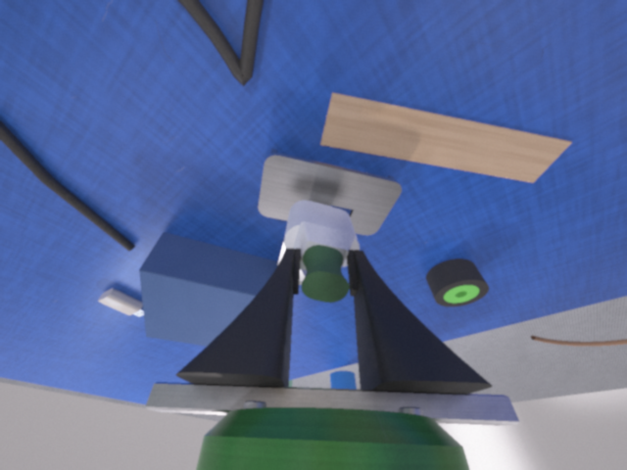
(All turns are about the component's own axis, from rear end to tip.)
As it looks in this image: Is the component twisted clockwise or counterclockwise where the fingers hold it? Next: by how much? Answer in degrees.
clockwise, 15°
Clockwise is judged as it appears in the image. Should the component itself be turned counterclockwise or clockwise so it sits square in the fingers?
counterclockwise
